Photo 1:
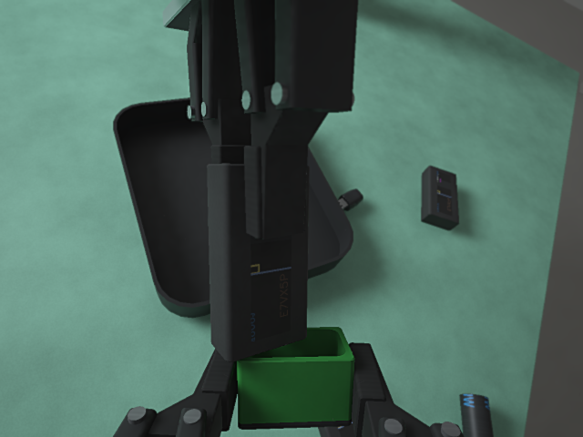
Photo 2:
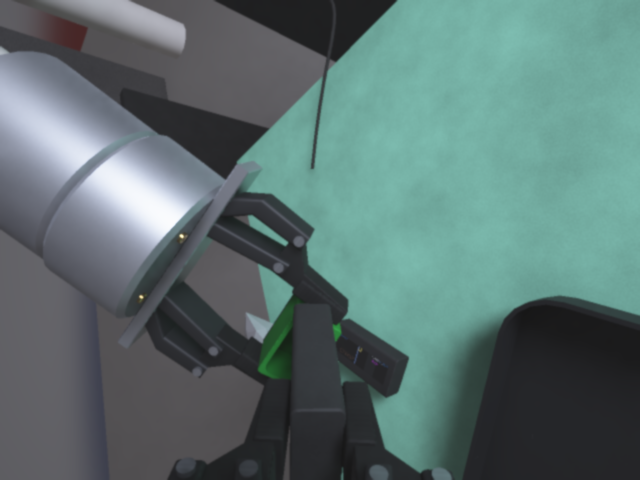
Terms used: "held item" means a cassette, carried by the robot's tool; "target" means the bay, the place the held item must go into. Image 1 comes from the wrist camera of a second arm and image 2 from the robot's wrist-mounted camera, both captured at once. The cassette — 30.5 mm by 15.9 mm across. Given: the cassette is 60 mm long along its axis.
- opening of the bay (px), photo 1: (294, 342)
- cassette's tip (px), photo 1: (260, 340)
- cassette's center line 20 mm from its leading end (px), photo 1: (259, 284)
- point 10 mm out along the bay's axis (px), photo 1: (294, 315)
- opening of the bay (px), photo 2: (298, 352)
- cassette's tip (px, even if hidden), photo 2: (311, 333)
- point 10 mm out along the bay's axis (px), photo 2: (298, 366)
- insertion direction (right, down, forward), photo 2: [-0.03, -0.34, 0.94]
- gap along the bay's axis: 1 mm
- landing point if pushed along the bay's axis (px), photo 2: (311, 332)
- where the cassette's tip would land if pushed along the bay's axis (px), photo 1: (259, 343)
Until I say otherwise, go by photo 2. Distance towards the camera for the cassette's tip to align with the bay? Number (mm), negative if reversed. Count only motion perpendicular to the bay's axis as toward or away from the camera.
-11
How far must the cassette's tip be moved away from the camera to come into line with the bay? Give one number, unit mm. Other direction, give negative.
11
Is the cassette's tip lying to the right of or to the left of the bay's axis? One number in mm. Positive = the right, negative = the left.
5
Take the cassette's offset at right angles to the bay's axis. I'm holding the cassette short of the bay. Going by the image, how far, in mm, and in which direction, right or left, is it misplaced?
5 mm, right
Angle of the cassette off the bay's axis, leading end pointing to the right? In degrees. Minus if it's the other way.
-1
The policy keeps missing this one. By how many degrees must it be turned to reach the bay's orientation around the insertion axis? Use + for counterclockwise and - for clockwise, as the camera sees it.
-30°
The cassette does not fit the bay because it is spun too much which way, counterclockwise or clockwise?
counterclockwise
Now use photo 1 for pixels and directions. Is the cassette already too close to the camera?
Yes
